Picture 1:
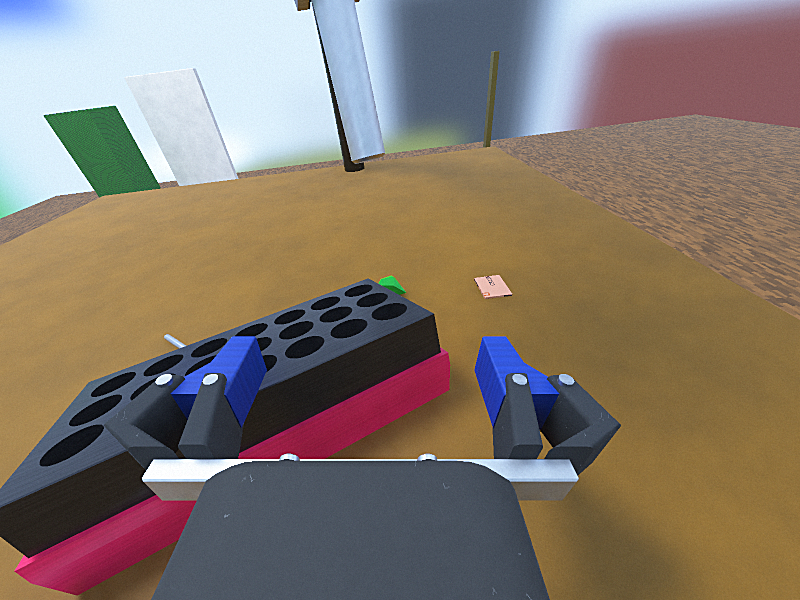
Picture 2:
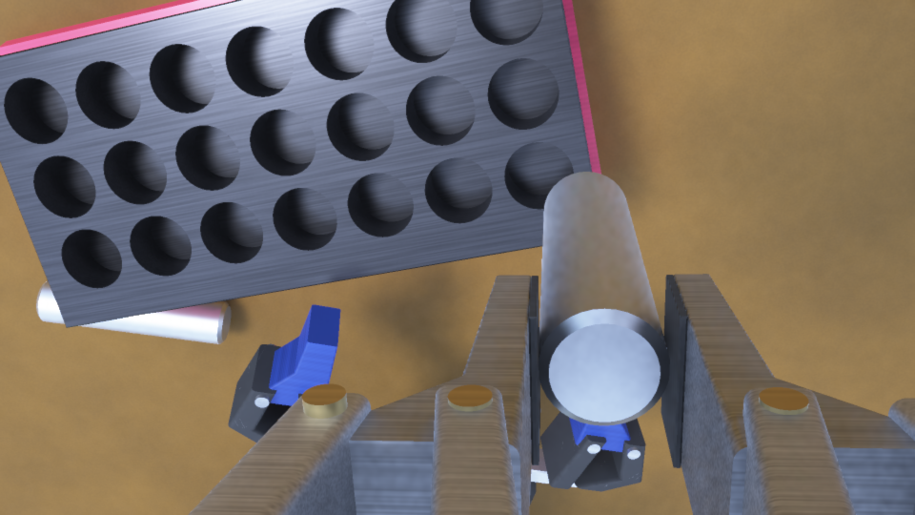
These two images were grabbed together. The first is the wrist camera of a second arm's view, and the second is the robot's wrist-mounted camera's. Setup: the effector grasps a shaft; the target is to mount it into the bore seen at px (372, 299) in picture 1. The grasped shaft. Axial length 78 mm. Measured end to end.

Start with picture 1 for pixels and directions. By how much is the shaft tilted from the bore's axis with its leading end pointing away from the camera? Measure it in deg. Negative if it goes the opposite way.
0.0
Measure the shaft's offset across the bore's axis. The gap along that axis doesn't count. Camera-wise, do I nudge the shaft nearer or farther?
farther
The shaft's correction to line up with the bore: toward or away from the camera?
Away
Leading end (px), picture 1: x=369, y=160
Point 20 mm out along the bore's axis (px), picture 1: x=364, y=272
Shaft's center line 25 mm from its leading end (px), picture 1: x=357, y=106
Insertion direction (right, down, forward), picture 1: [0.22, 0.88, 0.41]
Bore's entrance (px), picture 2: x=523, y=94
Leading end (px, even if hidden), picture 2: x=585, y=210
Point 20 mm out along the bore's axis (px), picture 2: x=520, y=106
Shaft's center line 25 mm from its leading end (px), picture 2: x=589, y=247
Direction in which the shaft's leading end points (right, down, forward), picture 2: [0.10, -0.34, 0.93]
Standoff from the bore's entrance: 83 mm
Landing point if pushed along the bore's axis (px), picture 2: x=576, y=132
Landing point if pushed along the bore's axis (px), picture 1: x=400, y=298
